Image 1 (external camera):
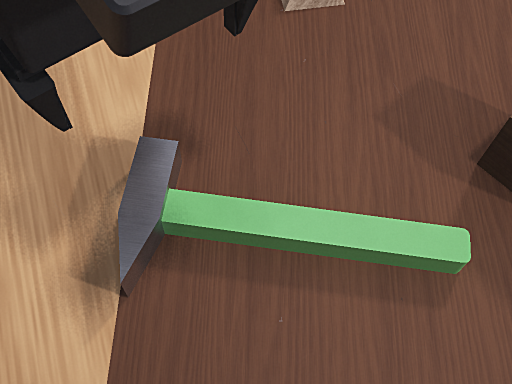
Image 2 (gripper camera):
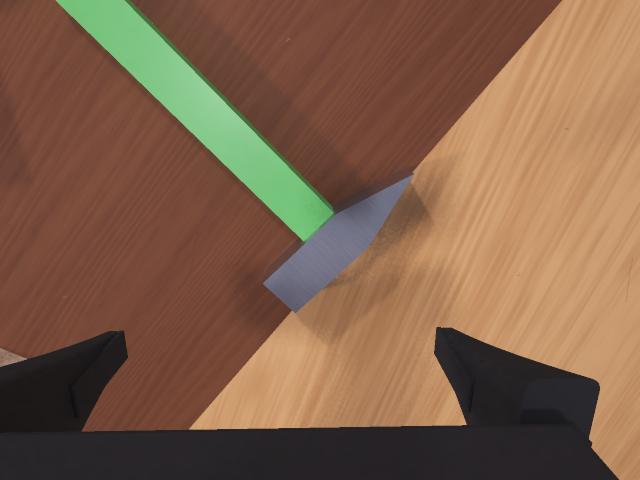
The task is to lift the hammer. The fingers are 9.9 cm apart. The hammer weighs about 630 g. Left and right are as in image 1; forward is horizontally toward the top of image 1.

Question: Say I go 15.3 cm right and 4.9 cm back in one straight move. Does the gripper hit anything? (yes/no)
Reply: no
